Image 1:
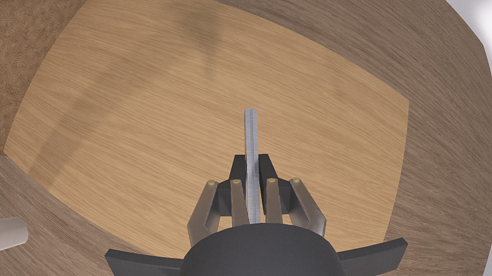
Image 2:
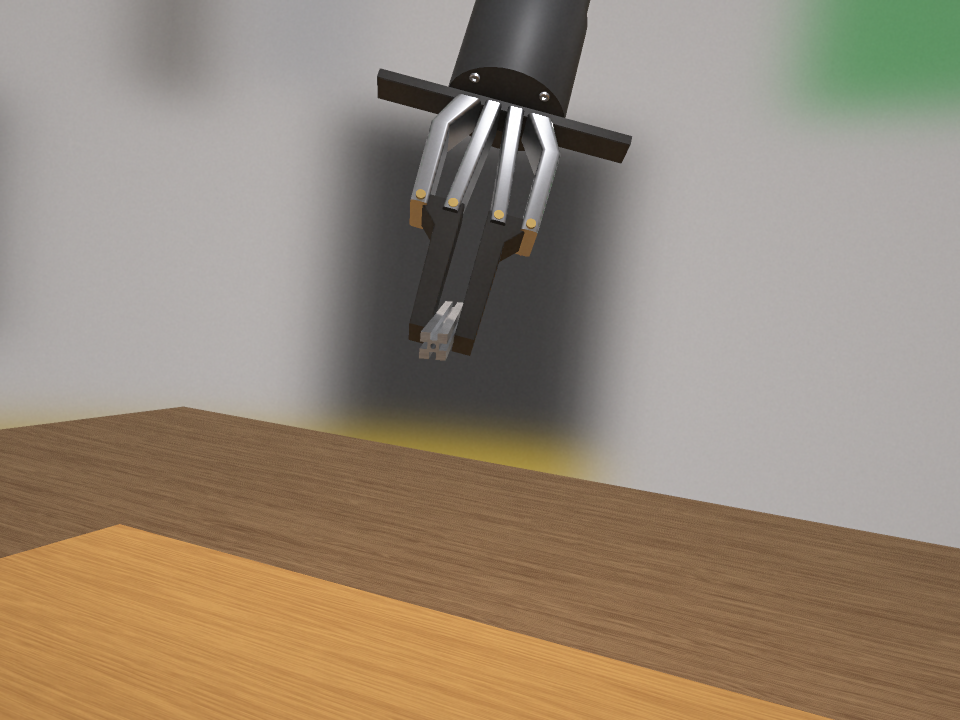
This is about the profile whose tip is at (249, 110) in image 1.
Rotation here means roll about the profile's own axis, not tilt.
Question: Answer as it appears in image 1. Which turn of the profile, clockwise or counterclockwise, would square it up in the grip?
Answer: Counterclockwise
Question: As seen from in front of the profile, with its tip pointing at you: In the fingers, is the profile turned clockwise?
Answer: No
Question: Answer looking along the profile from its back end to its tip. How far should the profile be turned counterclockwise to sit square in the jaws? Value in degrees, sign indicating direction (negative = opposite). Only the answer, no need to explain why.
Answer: +10
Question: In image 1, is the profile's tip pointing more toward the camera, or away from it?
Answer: Away
